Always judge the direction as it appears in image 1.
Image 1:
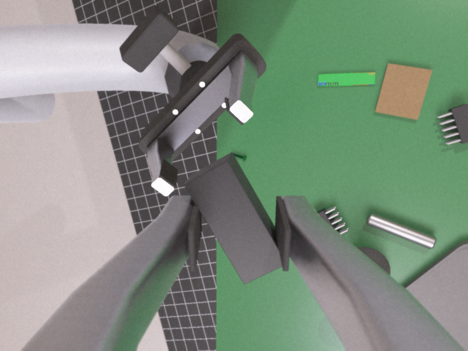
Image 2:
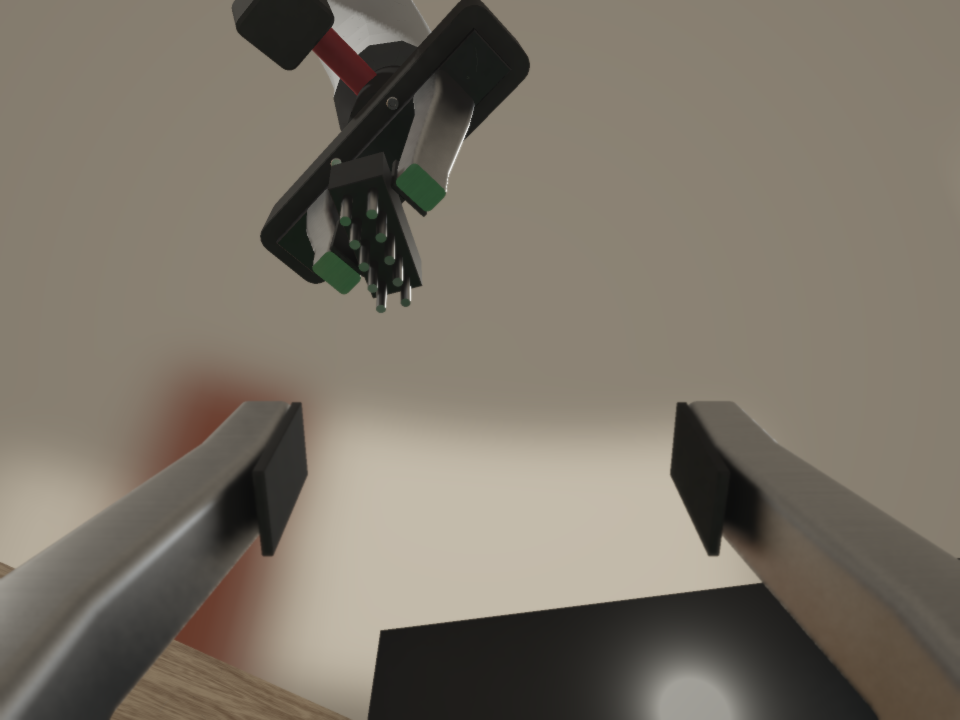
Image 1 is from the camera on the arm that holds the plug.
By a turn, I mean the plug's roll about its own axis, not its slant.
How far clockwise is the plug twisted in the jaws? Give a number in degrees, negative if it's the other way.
-30
